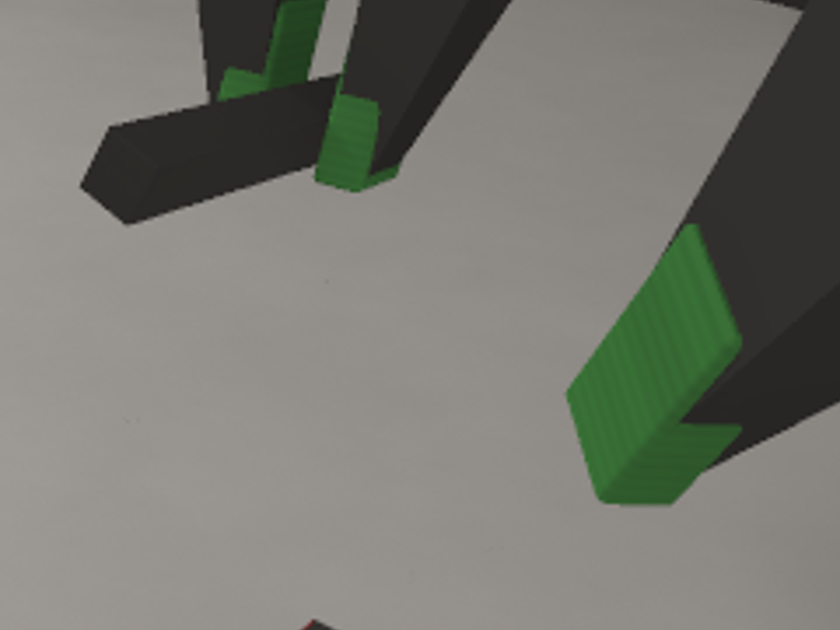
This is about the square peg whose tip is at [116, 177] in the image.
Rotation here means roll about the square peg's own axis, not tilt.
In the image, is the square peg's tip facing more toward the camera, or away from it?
toward
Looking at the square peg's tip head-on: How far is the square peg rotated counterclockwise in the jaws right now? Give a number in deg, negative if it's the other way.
-20
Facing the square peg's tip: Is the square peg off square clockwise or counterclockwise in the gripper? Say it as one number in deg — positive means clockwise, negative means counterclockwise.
+20
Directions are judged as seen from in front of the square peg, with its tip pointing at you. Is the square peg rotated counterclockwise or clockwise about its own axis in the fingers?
clockwise
